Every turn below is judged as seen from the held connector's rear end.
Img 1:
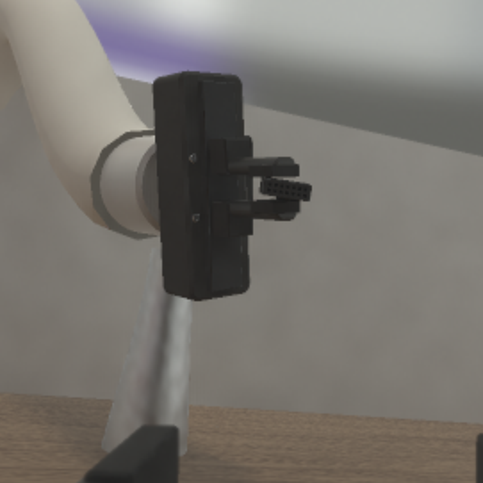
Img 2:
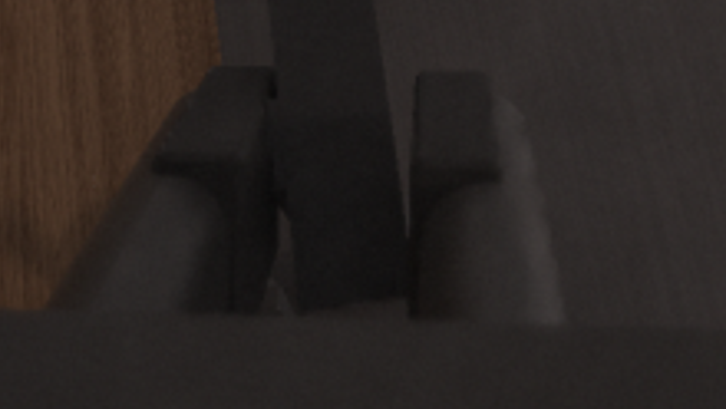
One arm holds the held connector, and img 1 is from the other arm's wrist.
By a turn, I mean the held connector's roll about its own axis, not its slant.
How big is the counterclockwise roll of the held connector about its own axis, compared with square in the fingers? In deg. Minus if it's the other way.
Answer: 10.5
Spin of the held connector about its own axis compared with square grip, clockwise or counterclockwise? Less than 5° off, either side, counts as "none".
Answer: counterclockwise
